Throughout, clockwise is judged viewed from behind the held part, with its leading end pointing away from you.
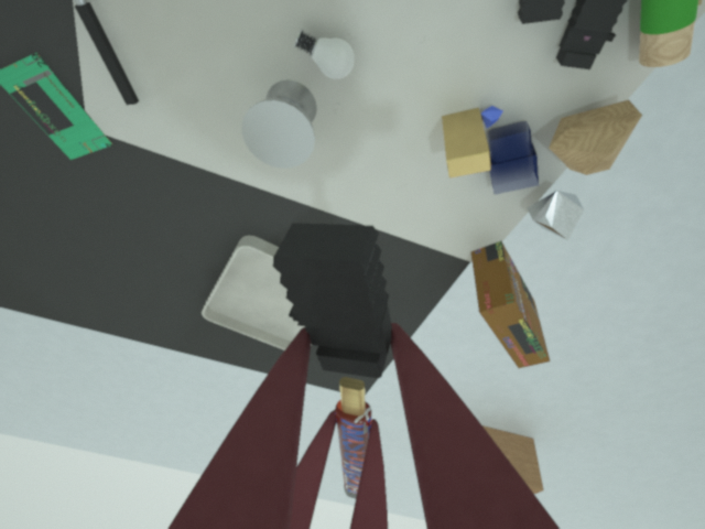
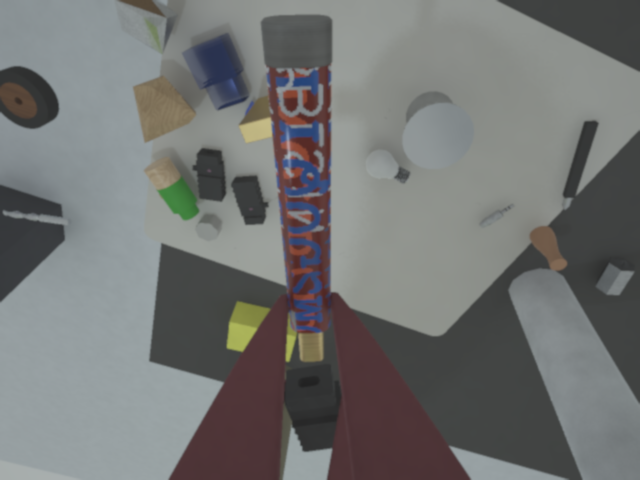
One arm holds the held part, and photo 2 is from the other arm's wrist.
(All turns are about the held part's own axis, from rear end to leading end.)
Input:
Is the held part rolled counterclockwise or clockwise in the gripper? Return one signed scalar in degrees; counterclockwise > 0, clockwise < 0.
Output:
-17
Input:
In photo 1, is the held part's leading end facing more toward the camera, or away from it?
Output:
away
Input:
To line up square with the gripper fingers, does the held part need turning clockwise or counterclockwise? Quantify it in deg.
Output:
counterclockwise, 17°
